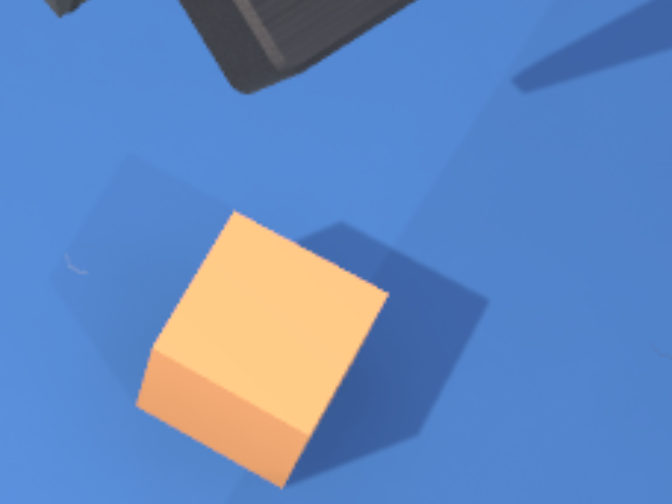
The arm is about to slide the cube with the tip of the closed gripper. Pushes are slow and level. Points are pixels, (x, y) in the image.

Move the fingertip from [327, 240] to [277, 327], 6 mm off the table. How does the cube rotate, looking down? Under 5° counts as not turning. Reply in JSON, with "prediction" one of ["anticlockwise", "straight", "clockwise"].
{"prediction": "straight"}
